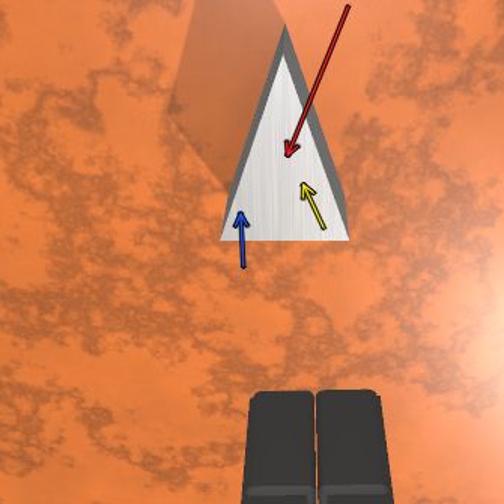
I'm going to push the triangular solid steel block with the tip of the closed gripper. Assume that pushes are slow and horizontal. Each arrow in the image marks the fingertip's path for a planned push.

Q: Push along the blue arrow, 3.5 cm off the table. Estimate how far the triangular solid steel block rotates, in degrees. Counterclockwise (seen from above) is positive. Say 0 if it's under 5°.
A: -12
